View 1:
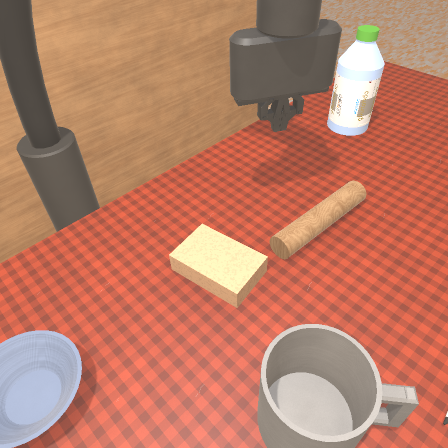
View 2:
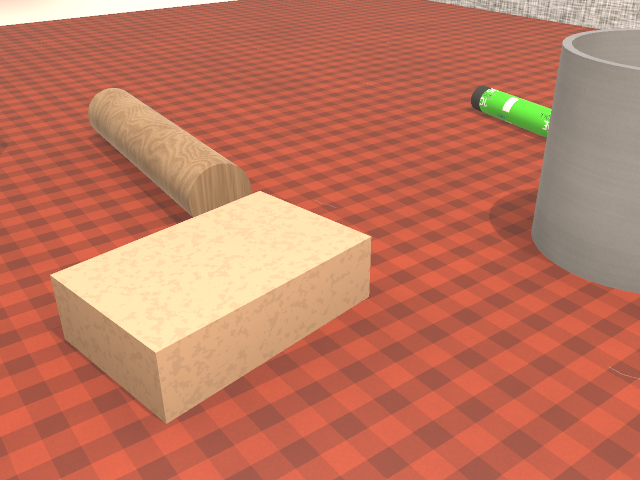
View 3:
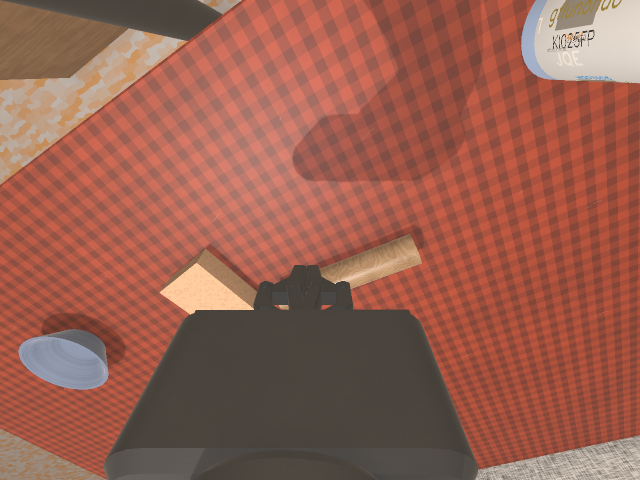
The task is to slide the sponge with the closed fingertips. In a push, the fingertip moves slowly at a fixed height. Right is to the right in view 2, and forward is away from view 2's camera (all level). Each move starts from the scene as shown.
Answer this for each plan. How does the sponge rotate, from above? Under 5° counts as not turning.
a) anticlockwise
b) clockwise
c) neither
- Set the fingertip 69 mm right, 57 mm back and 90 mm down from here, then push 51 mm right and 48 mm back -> a
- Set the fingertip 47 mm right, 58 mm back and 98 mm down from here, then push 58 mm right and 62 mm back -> a
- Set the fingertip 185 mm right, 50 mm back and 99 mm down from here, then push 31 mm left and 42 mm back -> b
